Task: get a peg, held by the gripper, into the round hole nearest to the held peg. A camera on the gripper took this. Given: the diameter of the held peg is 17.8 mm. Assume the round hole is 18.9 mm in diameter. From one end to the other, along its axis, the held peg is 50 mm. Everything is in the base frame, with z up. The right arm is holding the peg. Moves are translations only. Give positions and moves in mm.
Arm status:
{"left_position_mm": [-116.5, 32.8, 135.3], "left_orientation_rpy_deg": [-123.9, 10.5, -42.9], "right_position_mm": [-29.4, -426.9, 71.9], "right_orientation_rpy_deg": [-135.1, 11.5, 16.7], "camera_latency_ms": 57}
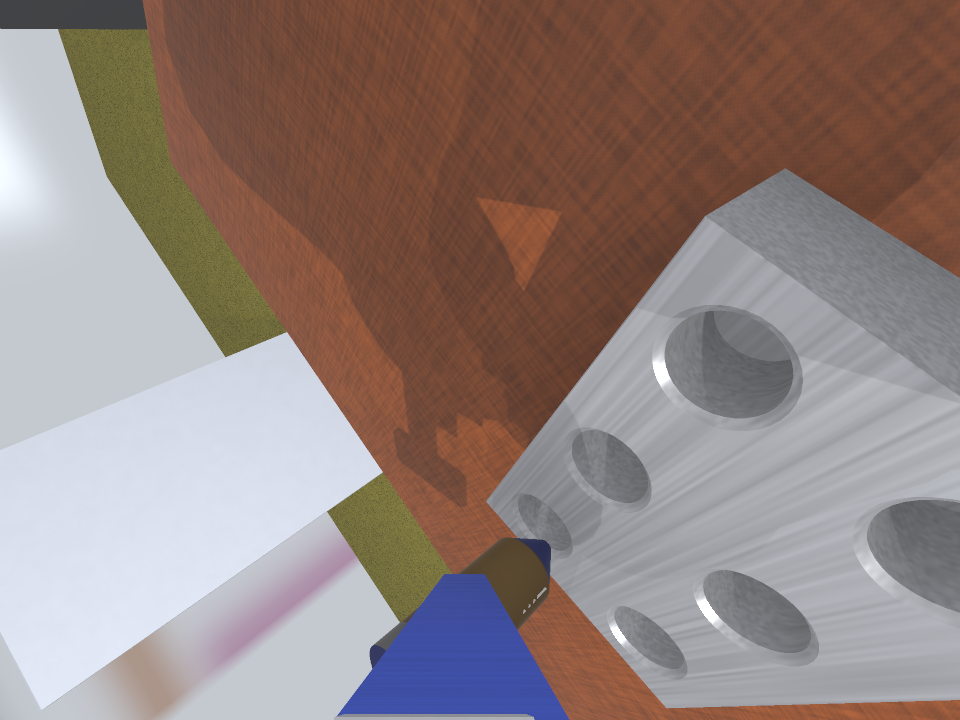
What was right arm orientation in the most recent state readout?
[-135.1, 11.5, 16.7]

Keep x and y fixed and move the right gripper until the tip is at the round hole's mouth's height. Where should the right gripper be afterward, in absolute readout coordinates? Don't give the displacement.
[-29.4, -426.9, 67.0]
